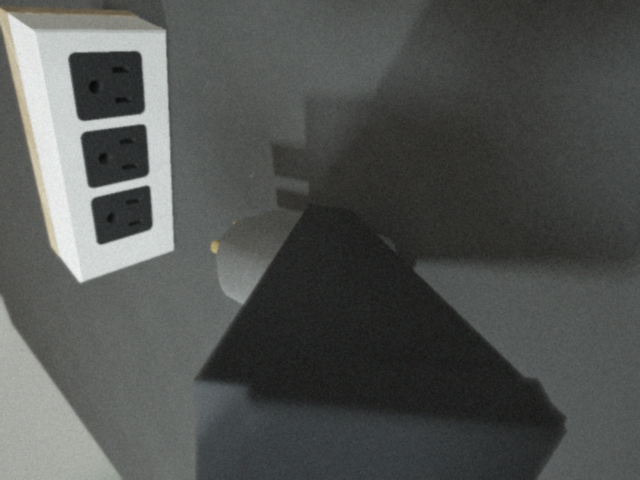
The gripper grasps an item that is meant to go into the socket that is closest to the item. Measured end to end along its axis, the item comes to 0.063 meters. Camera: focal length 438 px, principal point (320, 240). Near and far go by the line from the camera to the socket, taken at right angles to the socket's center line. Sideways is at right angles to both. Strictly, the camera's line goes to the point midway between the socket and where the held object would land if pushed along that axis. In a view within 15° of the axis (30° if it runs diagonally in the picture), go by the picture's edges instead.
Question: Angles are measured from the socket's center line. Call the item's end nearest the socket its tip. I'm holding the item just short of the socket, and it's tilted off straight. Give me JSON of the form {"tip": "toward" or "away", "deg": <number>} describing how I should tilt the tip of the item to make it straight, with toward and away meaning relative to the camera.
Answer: {"tip": "toward", "deg": 14}
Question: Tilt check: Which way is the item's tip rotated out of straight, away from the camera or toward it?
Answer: The tip is rotated 14° away from the camera.
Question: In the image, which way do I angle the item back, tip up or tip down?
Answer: Tip up
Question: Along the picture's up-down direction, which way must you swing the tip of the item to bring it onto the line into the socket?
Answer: Upward
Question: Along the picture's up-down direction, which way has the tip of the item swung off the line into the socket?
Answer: Downward
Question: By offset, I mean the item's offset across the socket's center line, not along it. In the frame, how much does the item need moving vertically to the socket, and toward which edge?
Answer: 2.8 mm, toward the bottom edge
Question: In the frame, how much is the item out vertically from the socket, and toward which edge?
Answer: 2.8 mm, toward the top edge
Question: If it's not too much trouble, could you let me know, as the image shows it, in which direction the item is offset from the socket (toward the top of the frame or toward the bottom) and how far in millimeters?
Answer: Toward the top of the frame, 2.8 mm
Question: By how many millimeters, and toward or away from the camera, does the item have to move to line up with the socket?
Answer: 2.4 mm toward the camera.
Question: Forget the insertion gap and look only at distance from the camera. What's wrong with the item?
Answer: Too far from the camera.
